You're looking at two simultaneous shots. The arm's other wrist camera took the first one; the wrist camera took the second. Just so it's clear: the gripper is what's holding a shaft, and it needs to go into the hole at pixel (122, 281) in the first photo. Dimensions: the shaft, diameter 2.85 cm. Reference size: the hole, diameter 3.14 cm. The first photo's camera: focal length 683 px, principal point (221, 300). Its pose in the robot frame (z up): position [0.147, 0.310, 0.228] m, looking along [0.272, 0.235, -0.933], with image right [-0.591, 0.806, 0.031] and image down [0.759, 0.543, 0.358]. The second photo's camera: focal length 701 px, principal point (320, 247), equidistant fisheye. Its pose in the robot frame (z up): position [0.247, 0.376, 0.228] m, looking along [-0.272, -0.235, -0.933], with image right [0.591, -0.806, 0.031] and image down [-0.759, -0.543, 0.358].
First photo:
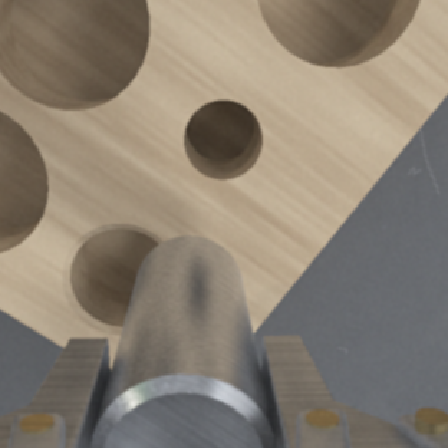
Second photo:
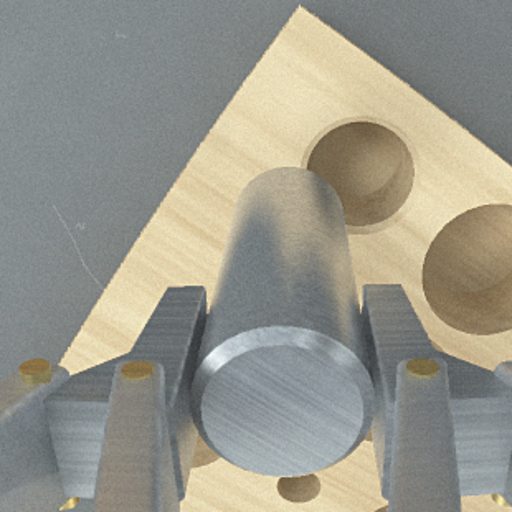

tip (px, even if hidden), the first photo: (189, 285)
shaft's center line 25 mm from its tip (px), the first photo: (188, 318)
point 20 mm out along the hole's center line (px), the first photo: (114, 305)
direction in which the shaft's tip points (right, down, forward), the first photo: [-0.03, -0.33, 0.94]
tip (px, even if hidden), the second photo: (288, 217)
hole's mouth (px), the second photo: (361, 176)
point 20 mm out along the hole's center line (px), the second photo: (367, 197)
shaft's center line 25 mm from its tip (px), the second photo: (287, 254)
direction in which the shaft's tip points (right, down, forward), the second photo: [-0.03, -0.38, 0.92]
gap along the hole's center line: 19.3 mm
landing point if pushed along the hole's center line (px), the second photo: (289, 195)
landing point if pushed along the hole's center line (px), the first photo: (190, 263)
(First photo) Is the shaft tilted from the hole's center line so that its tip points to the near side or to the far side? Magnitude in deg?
1° to the far side
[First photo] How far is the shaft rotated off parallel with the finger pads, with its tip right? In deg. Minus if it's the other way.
0
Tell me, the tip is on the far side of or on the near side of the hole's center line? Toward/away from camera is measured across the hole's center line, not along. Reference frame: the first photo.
near side
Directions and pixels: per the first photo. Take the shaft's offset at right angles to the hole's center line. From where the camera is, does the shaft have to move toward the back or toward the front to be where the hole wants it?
back
